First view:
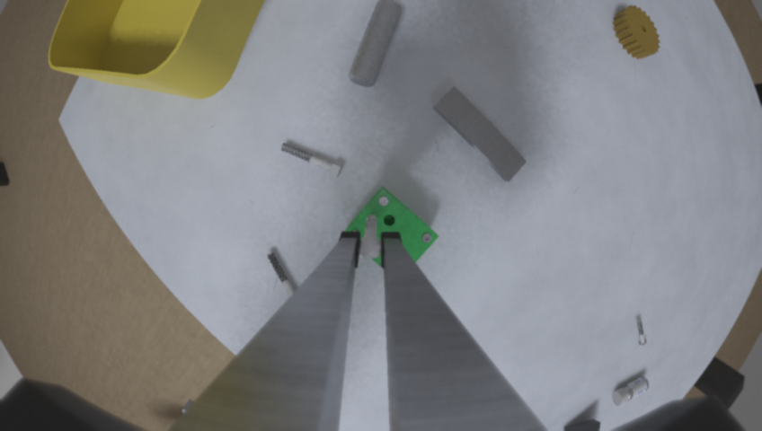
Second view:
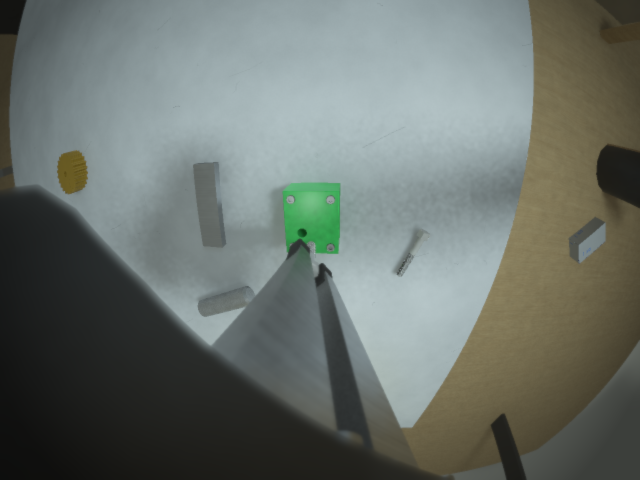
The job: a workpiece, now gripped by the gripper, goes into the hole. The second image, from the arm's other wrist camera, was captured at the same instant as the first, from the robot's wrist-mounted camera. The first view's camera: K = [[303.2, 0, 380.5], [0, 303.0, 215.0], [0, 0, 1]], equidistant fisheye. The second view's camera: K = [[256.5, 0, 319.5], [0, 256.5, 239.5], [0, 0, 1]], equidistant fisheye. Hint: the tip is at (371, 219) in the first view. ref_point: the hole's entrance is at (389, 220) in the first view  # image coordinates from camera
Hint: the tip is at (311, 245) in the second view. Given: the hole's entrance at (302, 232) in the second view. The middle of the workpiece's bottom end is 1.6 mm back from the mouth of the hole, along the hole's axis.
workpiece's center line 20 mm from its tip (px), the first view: (370, 231)
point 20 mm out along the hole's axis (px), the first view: (390, 226)
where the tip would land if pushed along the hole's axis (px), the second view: (311, 244)
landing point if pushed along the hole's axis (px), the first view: (371, 219)

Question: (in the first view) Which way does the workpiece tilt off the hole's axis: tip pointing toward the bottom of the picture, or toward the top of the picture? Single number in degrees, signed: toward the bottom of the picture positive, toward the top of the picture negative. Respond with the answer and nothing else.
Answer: -9

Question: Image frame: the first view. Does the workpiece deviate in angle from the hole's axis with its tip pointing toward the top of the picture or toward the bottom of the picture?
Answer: up

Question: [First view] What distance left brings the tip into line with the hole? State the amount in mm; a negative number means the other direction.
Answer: -10.4

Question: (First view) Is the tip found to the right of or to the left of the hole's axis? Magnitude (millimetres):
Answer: 10.4 mm left
